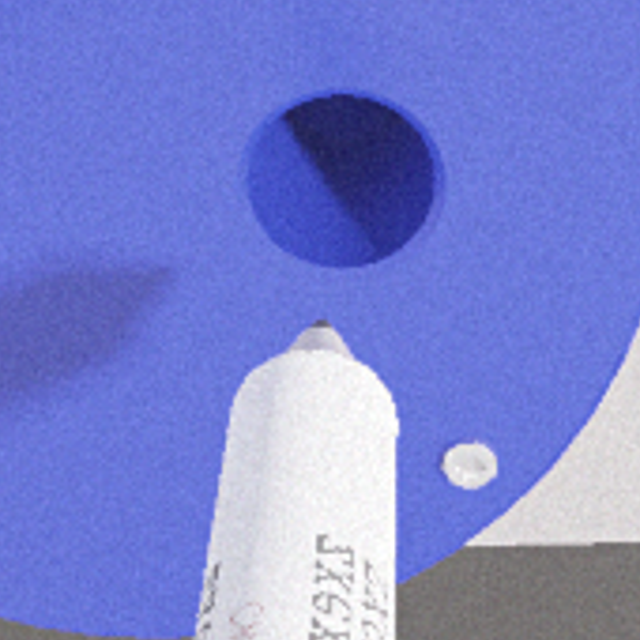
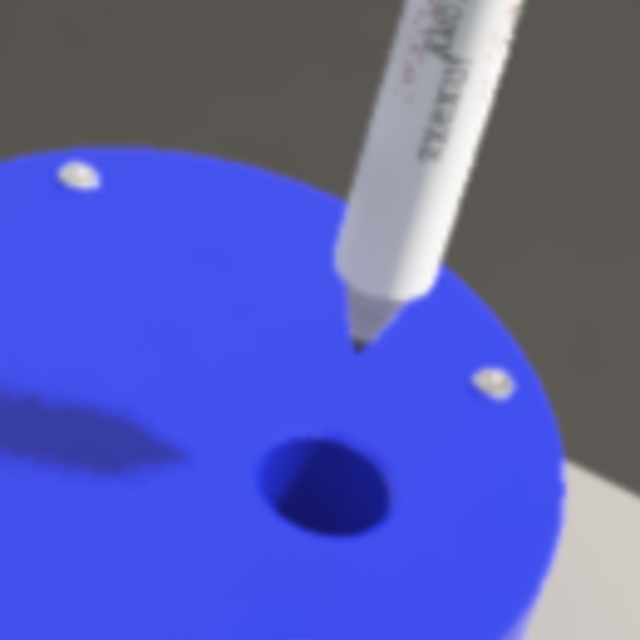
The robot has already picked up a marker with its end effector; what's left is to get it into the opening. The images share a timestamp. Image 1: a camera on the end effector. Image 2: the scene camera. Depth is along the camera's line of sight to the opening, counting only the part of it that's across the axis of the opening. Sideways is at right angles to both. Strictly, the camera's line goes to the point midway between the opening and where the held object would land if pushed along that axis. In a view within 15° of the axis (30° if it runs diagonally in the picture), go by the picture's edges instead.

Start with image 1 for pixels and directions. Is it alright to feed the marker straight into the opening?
Yes. It's lined up and straight, so slide it straight in.
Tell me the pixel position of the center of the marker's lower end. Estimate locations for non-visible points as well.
x=322, y=324
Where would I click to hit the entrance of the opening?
x=340, y=187
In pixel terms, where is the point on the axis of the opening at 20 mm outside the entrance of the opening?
x=332, y=280
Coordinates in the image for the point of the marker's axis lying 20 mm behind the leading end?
x=311, y=446
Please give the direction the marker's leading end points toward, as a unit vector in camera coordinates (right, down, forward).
[0.10, -0.50, 0.86]
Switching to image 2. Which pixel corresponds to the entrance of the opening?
x=325, y=481
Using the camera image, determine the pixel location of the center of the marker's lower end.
x=357, y=352
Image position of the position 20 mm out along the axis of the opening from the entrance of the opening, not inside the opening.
x=354, y=384
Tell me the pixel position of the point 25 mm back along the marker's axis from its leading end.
x=397, y=217
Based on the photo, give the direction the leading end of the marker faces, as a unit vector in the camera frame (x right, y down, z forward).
[-0.04, 0.76, 0.65]
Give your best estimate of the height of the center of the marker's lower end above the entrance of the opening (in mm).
27
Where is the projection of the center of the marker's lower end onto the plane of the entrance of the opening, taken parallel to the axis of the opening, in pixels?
x=317, y=483
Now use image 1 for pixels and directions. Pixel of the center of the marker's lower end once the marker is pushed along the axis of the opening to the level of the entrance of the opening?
x=333, y=196
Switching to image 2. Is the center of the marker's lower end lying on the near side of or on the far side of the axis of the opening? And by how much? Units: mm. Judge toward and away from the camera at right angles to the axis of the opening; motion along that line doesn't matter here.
1 mm to the near side
